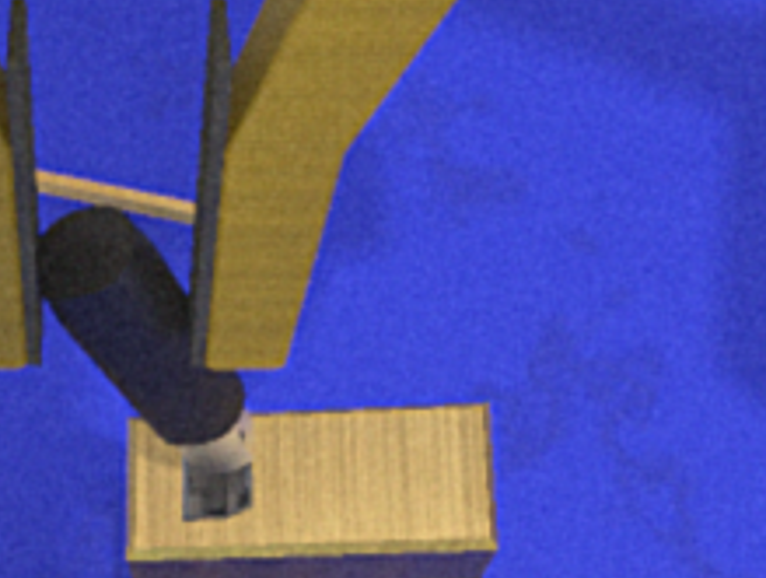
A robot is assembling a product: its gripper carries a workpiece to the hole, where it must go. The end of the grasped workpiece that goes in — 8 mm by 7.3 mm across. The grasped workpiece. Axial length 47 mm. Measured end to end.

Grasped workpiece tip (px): (227, 445)
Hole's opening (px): (217, 484)
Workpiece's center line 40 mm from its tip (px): (110, 289)
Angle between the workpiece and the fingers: 29°
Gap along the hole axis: 0.11 cm
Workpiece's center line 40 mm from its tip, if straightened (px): (219, 275)
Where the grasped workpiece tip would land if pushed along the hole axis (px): (228, 448)
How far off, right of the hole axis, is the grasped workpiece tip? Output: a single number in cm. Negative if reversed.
+0.17
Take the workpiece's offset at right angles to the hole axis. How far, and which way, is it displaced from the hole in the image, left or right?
1.7 mm right
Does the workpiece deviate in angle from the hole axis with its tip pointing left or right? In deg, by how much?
Right, 16°
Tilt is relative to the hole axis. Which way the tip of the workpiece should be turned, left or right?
It should be turned to the left.
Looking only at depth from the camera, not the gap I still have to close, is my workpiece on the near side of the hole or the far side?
It's on the far side.
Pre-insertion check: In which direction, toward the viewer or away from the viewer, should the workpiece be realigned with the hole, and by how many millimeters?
Toward the viewer, 5.0 mm
